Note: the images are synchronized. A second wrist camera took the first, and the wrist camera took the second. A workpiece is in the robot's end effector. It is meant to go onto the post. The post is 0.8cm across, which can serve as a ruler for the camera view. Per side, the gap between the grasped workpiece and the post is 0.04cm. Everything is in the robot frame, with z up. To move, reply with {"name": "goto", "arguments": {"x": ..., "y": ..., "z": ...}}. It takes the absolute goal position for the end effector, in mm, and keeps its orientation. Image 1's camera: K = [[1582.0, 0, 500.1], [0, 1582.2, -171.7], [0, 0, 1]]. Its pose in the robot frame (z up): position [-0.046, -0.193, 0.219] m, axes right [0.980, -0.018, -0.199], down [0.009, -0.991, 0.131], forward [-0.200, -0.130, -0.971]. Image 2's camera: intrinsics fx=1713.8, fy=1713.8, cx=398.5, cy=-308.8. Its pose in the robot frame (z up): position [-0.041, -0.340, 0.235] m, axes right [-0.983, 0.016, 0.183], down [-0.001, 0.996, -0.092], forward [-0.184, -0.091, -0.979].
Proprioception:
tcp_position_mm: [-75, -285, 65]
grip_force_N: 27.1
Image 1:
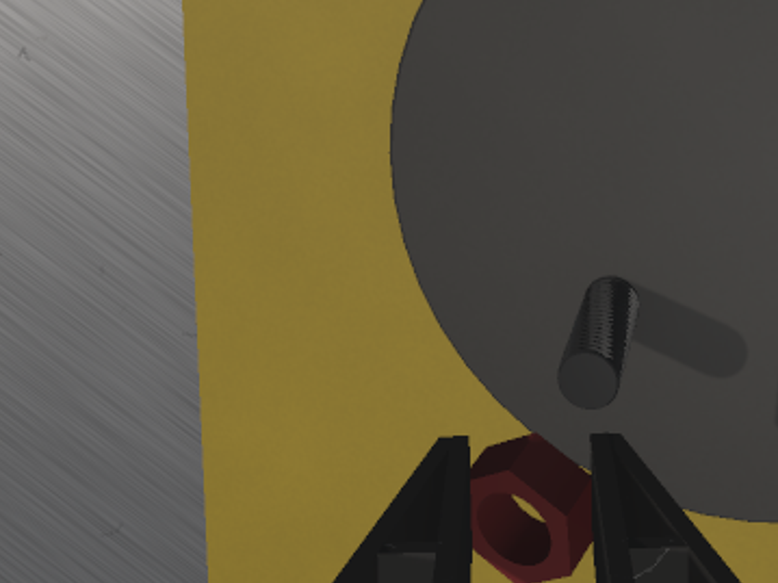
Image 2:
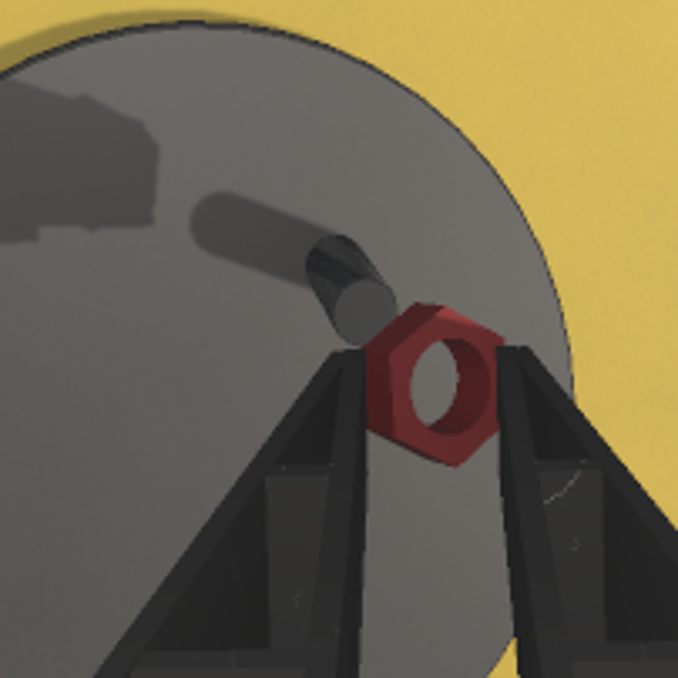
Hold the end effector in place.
{"name": "goto", "arguments": {"x": -75, "y": -285, "z": 65}}
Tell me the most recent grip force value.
27.1 N
